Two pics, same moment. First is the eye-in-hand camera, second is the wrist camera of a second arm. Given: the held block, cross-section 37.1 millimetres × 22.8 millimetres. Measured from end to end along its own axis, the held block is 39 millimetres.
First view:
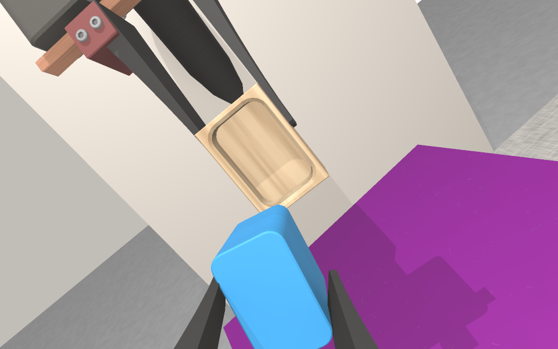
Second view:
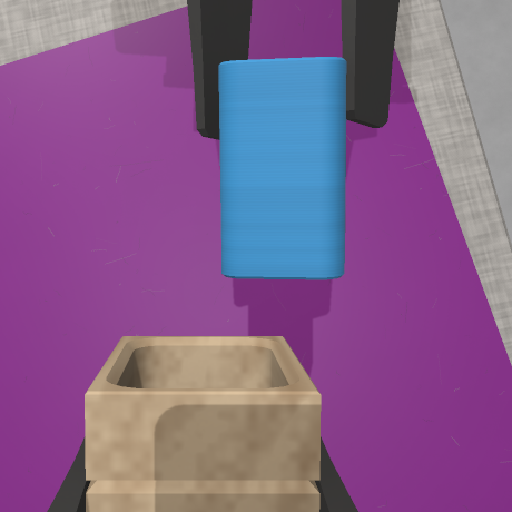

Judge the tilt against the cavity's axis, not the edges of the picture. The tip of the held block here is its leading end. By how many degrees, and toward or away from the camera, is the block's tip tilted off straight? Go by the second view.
5 degrees, away from the camera.
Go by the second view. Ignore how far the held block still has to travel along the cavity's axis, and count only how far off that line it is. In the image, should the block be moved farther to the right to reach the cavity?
No
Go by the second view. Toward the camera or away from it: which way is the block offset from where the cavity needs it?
Away
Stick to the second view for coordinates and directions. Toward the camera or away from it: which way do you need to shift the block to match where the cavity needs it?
Toward
